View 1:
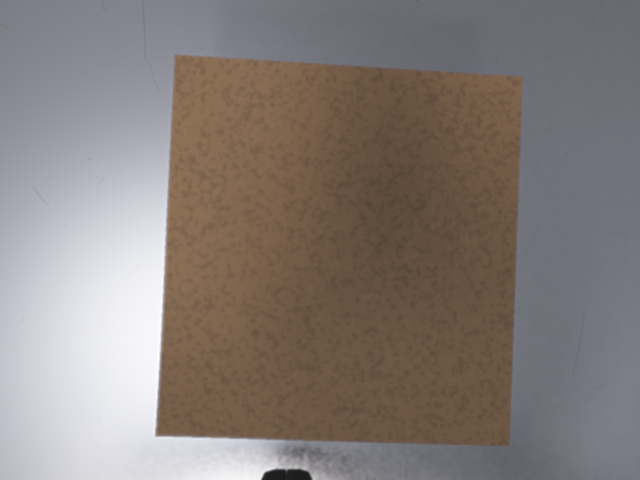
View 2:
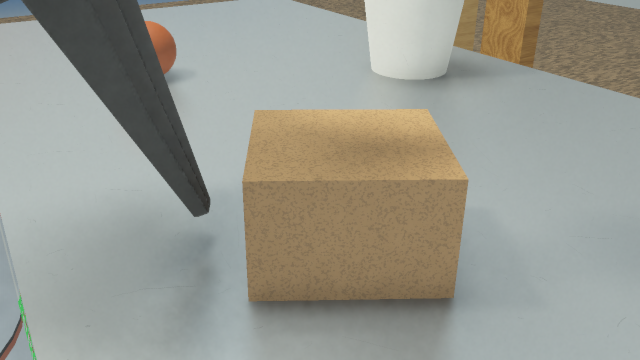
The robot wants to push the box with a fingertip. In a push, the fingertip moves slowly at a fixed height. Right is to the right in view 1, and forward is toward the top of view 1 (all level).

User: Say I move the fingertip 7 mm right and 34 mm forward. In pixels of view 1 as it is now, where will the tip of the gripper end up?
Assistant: [312, 341]

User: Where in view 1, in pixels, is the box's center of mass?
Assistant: [333, 252]

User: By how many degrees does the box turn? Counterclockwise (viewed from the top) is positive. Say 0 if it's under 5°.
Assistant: 0
